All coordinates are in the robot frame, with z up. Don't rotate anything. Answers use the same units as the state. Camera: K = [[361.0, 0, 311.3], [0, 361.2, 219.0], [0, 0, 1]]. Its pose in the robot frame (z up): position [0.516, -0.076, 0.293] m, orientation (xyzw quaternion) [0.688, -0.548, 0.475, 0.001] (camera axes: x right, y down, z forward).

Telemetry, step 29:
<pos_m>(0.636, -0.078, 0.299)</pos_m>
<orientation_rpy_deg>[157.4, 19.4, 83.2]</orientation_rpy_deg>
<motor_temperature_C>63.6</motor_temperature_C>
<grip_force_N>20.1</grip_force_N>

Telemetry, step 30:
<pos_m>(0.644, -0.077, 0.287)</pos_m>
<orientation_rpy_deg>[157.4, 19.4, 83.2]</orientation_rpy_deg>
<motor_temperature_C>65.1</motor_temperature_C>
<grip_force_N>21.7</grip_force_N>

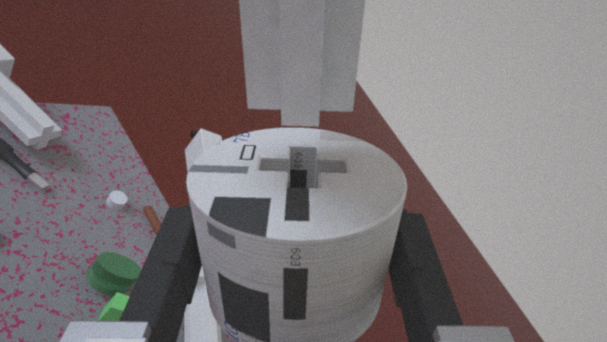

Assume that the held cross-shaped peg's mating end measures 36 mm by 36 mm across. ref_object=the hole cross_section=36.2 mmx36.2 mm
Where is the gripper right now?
(0.644, -0.077, 0.287)
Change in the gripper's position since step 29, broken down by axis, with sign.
(0.008, 0.001, -0.012)
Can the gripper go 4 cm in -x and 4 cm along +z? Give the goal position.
(0.604, -0.077, 0.327)
